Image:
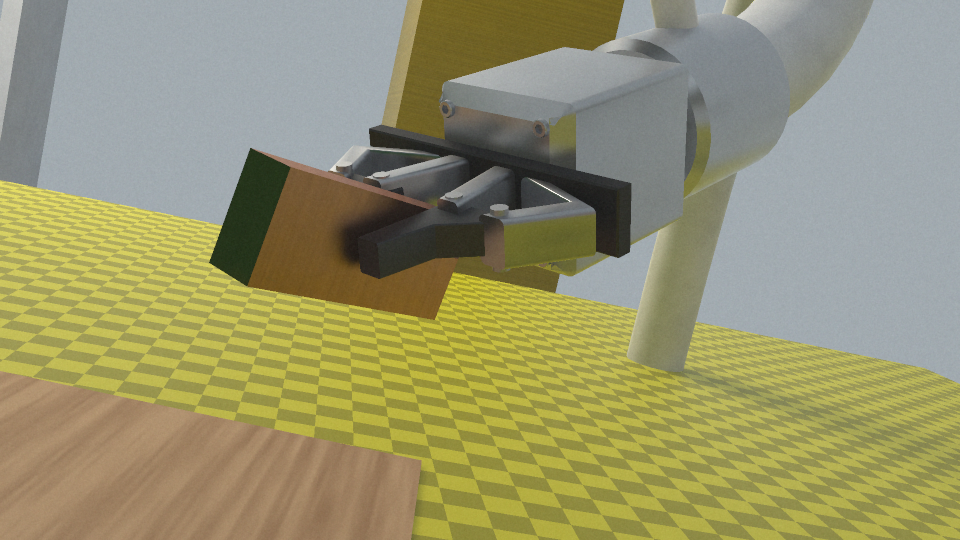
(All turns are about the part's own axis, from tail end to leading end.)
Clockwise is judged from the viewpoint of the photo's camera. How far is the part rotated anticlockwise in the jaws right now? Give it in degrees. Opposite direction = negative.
-6
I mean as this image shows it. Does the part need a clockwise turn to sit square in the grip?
No
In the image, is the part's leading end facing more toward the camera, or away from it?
Toward
